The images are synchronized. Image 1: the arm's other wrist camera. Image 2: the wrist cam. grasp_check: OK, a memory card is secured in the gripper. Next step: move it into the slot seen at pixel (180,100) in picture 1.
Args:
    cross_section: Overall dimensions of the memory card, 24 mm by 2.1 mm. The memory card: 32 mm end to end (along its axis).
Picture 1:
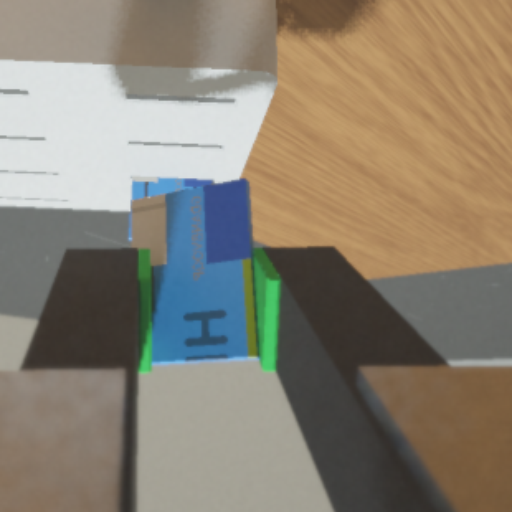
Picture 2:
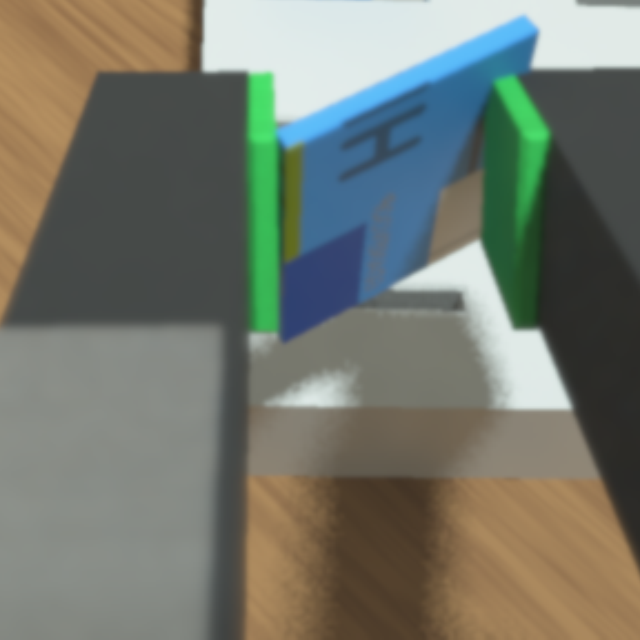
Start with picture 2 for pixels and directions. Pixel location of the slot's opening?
(362, 296)
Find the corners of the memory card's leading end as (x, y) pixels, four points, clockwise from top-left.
(272, 327), (478, 219), (490, 235), (283, 345)
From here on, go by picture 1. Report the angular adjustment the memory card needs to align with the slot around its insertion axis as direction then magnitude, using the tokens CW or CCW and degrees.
CW 29
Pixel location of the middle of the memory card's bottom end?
(187, 190)
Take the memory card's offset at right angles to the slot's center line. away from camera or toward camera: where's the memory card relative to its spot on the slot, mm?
toward camera, 12.6 mm
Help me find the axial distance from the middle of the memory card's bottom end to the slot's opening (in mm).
26.1
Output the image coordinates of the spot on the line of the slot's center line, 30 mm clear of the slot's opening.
(176, 228)
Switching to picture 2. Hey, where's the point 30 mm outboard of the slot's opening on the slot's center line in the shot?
(394, 150)
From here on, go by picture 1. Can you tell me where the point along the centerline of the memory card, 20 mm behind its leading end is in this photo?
(191, 294)
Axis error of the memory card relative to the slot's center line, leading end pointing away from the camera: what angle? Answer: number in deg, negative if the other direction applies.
0
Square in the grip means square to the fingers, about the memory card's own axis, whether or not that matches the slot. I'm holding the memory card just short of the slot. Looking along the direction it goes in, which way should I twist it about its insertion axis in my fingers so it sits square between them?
Clockwise
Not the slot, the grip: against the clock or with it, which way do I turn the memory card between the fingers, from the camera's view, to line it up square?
with
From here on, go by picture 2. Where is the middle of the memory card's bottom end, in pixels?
(384, 280)
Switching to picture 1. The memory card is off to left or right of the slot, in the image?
Right
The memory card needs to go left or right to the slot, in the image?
Left
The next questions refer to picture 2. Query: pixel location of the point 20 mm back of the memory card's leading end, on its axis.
(399, 164)
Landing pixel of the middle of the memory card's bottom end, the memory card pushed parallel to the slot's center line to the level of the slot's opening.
(356, 397)
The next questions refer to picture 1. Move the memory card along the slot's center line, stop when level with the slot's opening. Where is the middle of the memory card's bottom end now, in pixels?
(191, 70)
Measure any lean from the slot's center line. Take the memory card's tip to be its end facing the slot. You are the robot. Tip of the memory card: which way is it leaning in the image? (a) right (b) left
b
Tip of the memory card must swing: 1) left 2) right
2
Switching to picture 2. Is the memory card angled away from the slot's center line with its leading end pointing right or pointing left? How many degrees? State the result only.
3 deg right
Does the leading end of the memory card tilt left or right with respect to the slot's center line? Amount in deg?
3 deg right
